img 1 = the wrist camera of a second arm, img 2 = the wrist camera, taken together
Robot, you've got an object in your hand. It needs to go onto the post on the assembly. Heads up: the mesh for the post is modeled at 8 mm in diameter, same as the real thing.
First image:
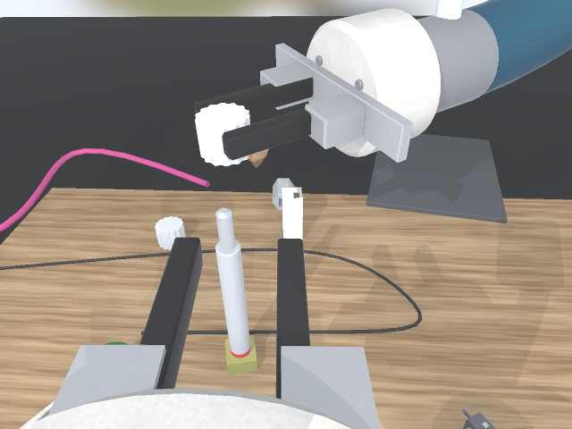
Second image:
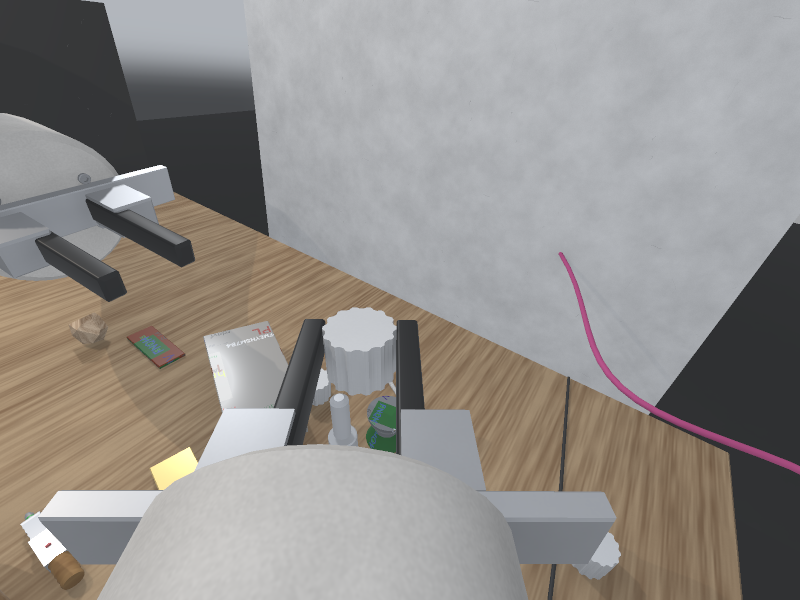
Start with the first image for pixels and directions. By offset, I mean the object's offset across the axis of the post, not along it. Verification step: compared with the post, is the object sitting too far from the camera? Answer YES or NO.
YES
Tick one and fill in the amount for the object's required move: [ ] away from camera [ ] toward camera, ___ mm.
Toward camera, 14 mm
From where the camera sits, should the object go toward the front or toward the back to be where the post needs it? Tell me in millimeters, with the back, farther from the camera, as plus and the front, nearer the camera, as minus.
-14 mm
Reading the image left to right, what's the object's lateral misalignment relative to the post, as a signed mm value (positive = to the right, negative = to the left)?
+5 mm
